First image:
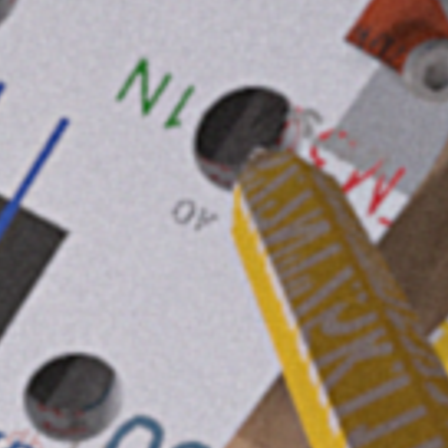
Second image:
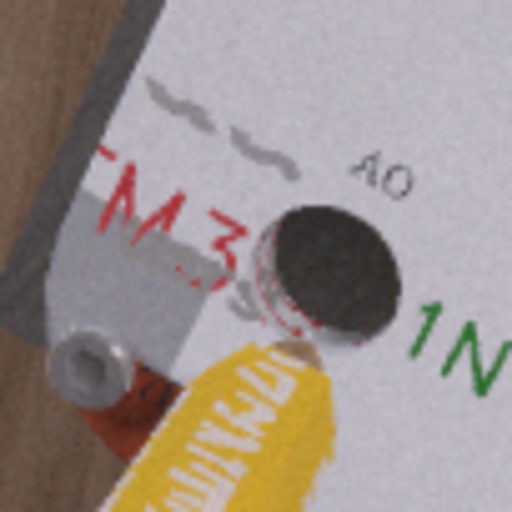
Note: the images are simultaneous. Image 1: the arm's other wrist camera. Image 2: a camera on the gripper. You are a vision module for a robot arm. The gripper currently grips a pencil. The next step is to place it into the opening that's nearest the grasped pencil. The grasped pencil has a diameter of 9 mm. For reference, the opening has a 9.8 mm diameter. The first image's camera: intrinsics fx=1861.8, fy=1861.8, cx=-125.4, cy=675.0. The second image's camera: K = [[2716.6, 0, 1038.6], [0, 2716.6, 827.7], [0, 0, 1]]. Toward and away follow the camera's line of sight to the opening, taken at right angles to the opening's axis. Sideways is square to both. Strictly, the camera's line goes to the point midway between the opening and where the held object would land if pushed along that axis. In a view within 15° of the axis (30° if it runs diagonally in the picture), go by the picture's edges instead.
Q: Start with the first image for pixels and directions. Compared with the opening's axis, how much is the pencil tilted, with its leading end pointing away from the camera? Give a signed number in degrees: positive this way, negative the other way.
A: 5
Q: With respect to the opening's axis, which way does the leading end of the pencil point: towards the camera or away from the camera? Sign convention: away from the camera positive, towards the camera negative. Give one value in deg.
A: 5
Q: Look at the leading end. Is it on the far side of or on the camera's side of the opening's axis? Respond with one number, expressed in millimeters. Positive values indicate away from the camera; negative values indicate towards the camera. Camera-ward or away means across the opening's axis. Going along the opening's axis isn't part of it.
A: -2.1
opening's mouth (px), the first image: [247, 140]
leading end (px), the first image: [258, 153]
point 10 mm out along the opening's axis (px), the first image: [267, 182]
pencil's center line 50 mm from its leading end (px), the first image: [370, 391]
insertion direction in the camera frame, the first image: [0.00, -0.59, 0.81]
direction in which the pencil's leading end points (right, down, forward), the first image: [0.04, -0.53, 0.85]
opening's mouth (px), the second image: [325, 281]
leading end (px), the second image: [309, 341]
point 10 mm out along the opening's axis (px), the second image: [289, 315]
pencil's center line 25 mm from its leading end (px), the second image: [227, 478]
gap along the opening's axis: 8.5 mm
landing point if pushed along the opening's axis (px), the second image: [338, 311]
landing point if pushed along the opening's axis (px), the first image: [241, 118]
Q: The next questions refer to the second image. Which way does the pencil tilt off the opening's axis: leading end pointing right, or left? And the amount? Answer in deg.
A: left, 2°
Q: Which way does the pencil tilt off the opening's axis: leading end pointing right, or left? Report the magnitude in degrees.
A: left, 2°
